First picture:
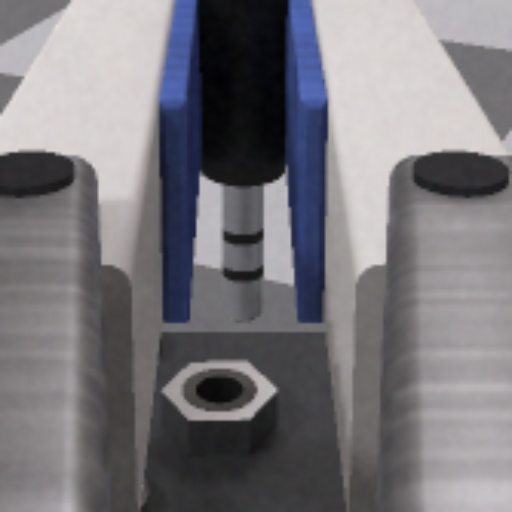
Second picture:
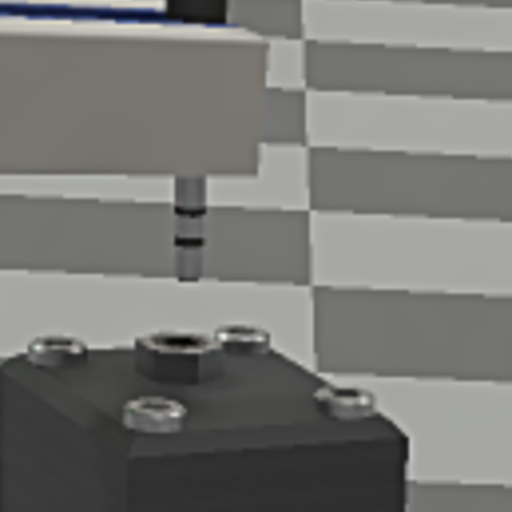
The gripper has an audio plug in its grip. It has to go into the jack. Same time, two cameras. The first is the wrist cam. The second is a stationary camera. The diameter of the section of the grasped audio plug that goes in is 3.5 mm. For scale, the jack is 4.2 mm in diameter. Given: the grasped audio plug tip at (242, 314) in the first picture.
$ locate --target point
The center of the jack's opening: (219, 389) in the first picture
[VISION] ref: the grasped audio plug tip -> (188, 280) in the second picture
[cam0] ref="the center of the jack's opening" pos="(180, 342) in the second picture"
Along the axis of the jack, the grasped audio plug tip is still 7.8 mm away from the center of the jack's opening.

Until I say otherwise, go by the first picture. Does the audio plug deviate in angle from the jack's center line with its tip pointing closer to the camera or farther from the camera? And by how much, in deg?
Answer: 0°
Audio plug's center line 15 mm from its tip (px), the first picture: (243, 157)
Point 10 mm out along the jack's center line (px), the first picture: (218, 291)
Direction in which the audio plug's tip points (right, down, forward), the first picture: [0.00, 0.93, 0.38]
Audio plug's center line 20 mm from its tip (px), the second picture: (193, 106)
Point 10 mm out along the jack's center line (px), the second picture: (182, 257)
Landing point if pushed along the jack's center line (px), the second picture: (186, 346)
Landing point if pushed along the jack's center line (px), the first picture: (242, 390)
